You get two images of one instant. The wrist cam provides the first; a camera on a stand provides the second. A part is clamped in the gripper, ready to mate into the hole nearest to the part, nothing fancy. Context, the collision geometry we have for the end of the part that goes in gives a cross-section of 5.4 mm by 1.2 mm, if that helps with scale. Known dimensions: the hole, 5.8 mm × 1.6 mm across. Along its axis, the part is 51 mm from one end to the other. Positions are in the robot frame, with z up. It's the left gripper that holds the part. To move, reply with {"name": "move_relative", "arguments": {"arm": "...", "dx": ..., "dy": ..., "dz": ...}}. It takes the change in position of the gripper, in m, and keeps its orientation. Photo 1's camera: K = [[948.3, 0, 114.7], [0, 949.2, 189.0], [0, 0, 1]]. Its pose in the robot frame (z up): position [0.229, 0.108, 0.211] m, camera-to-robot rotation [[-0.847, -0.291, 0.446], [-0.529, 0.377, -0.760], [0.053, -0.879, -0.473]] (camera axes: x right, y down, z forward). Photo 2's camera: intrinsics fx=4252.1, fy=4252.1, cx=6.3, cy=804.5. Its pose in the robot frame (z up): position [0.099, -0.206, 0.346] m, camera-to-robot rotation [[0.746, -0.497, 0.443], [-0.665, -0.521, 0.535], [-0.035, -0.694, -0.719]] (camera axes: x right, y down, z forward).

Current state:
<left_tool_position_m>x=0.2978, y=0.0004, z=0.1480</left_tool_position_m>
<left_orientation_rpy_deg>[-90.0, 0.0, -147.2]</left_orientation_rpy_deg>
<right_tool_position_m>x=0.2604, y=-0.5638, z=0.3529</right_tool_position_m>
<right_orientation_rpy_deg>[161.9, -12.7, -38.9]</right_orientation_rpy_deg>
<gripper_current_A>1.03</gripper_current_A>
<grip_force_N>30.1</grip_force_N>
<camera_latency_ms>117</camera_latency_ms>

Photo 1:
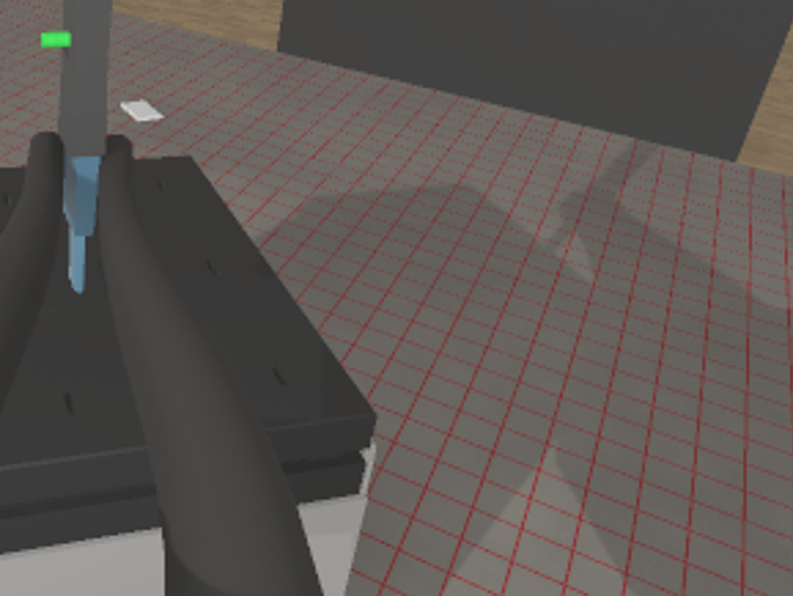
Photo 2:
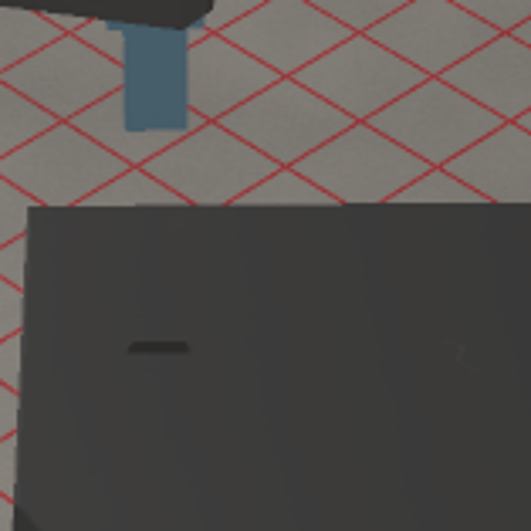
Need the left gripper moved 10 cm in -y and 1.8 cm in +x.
{"name": "move_relative", "arguments": {"arm": "left", "dx": 0.0180, "dy": -0.1000, "dz": 0.0000}}

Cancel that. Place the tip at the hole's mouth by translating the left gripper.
{"name": "move_relative", "arguments": {"arm": "left", "dx": 0.0000, "dy": -0.0001, "dz": -0.0239}}
